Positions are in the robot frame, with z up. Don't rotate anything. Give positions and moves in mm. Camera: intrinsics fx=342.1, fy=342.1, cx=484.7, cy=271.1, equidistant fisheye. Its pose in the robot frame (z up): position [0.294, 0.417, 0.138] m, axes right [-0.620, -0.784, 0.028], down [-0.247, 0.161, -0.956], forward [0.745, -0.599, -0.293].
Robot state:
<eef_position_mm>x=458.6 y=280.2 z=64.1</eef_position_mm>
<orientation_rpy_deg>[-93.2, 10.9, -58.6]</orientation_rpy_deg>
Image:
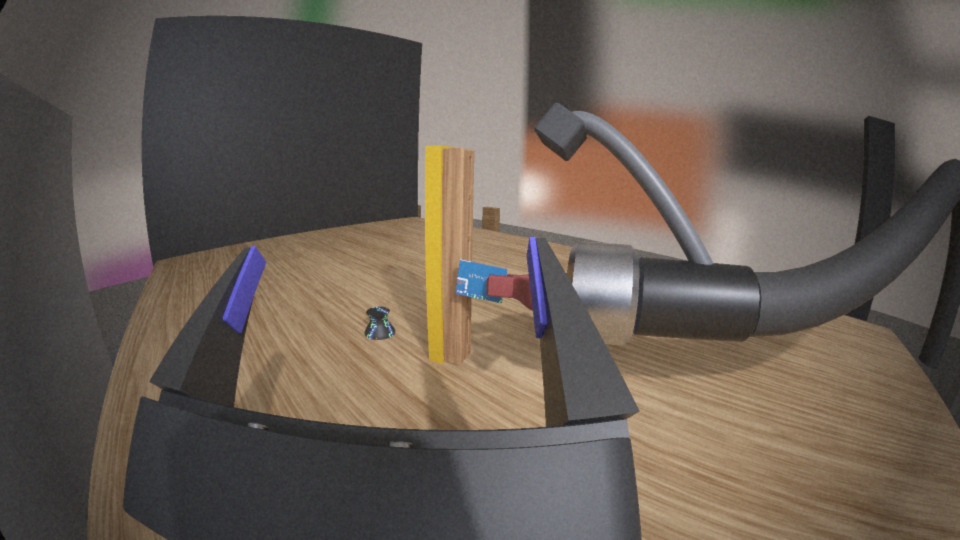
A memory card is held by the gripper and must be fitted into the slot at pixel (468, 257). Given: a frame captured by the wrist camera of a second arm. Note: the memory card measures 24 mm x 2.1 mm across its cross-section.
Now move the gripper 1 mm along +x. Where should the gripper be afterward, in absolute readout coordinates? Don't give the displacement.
x=459.6 y=280.2 z=64.1
